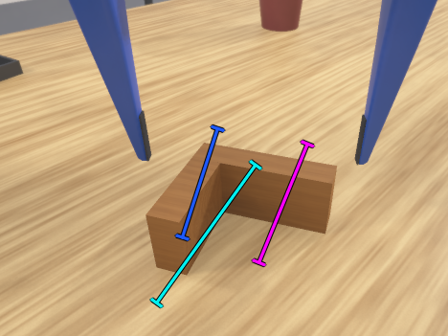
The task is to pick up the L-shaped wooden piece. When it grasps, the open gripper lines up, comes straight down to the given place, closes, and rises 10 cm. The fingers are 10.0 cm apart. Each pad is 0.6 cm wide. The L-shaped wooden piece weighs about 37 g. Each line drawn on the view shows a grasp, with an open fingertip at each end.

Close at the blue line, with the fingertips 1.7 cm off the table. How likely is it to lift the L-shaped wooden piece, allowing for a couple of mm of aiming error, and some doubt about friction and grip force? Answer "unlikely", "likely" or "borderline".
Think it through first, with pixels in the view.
Open fingertips: (182, 237) and (217, 128)
Way in: a finger hits the L-shaped wooden piece at (183, 211).
Answer: unlikely
